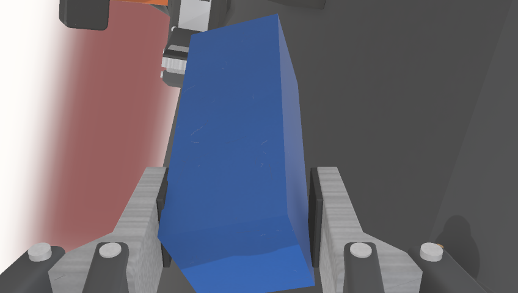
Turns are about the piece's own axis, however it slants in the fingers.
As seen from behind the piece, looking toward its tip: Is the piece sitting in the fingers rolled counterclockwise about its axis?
yes
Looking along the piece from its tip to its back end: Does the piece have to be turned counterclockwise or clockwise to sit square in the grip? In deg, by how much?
counterclockwise, 16°
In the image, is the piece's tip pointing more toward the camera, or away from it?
away
